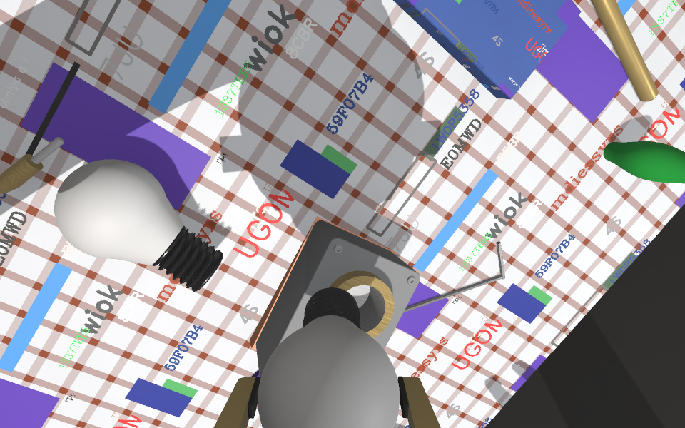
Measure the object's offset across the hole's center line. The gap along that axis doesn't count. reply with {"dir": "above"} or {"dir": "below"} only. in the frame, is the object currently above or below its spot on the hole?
{"dir": "above"}
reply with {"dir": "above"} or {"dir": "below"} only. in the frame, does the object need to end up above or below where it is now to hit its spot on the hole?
{"dir": "below"}
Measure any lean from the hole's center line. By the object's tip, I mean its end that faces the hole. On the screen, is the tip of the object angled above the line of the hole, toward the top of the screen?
Yes
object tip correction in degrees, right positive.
-14.4
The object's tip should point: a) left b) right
a
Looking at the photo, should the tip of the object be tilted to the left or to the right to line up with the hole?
To the left.
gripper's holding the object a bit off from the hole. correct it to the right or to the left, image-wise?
to the right
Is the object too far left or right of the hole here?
left
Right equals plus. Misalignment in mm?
-18 mm
